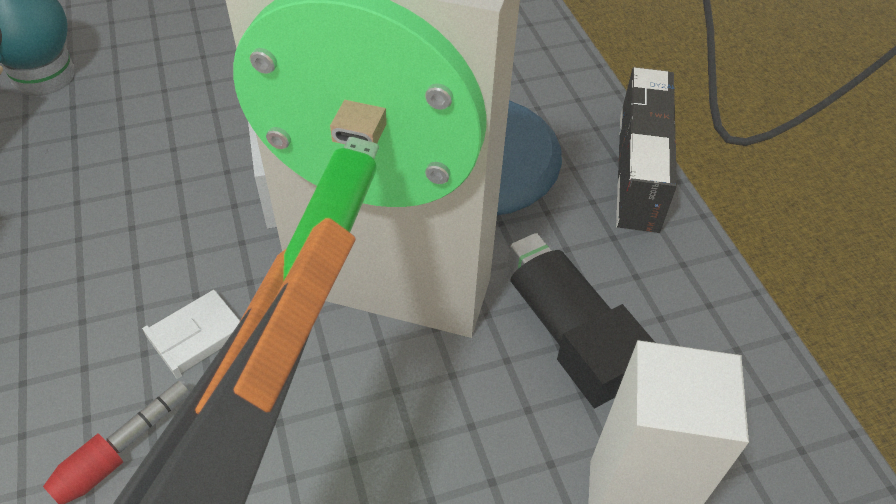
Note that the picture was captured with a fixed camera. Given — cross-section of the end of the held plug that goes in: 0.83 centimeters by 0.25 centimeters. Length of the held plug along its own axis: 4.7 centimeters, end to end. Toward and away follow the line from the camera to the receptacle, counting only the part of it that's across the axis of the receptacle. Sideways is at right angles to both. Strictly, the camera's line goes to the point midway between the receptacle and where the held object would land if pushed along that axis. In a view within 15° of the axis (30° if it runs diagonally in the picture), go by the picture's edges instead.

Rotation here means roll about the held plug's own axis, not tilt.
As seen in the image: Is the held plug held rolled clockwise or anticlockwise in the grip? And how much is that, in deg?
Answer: Anticlockwise, 31°

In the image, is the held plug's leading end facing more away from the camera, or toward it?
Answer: Away

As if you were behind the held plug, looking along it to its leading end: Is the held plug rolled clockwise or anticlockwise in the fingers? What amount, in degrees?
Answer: Anticlockwise, 31°
